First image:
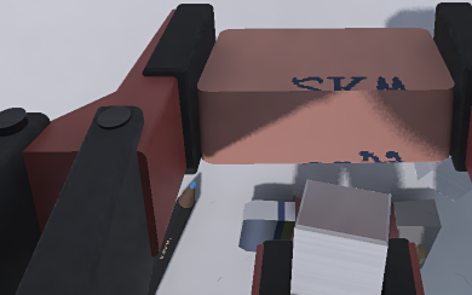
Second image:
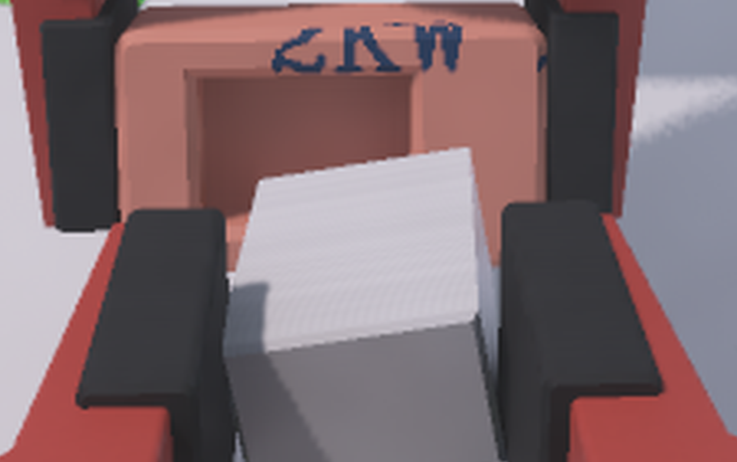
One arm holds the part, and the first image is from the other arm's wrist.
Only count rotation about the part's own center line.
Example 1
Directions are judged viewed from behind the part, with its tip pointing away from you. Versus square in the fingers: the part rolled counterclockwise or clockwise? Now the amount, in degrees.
counterclockwise, 10°
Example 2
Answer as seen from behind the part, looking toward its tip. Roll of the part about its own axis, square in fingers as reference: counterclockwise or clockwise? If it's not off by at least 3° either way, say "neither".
counterclockwise
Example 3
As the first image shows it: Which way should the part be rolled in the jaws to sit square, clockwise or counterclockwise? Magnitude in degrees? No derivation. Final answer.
counterclockwise, 10°
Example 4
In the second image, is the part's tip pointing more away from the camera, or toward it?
away
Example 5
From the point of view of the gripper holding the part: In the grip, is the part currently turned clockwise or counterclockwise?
counterclockwise
